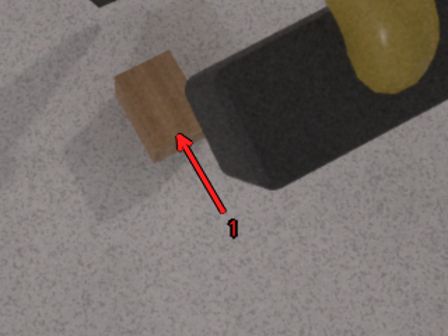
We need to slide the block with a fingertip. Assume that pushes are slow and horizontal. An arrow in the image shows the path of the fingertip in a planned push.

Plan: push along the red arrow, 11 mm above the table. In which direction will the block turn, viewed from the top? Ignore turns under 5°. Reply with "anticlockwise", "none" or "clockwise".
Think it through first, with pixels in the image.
The push goes from [223, 211] to [179, 136].
In the image, it goes mostly up.
The center of mass is at [161, 107].
The push's line passes through the center of mass.
Pushing up, through the center of mass, slides it with almost no turn.
Answer: none
